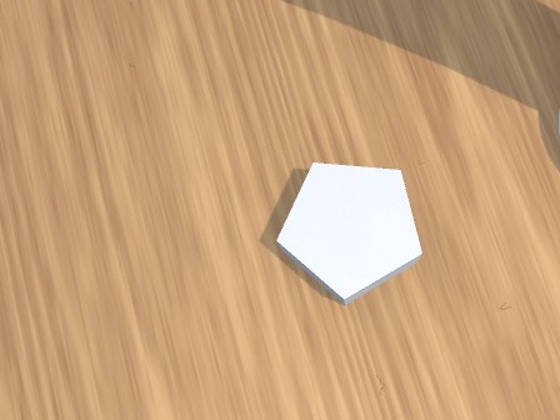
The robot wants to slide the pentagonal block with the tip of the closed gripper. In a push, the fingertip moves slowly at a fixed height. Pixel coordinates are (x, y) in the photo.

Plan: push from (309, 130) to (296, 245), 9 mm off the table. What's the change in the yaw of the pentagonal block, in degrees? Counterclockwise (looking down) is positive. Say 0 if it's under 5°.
47

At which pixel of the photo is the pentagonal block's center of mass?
(351, 230)

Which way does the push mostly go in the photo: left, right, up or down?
down
